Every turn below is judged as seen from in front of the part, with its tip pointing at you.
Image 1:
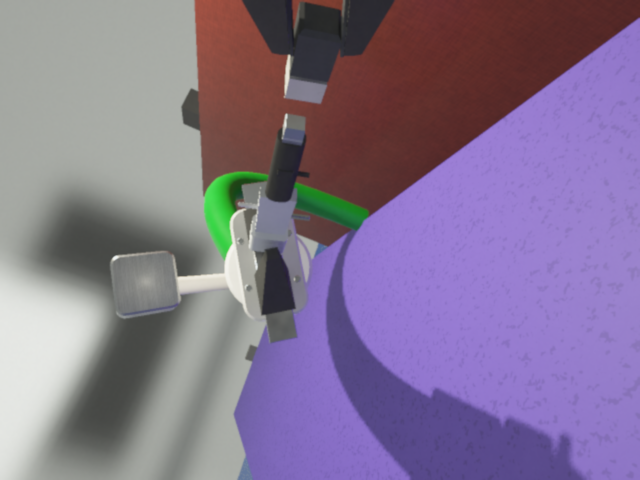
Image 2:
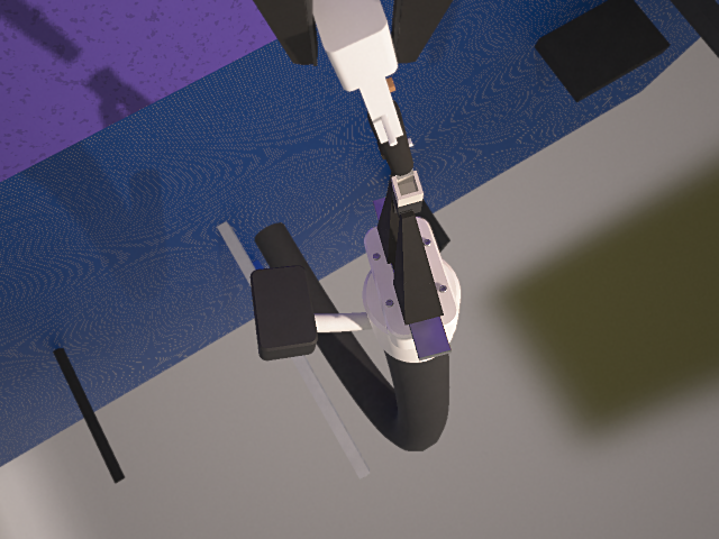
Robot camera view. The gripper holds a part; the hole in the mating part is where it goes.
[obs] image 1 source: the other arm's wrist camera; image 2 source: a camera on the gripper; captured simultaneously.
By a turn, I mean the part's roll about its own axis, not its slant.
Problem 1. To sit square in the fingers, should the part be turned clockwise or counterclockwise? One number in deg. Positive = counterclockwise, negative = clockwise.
16.0
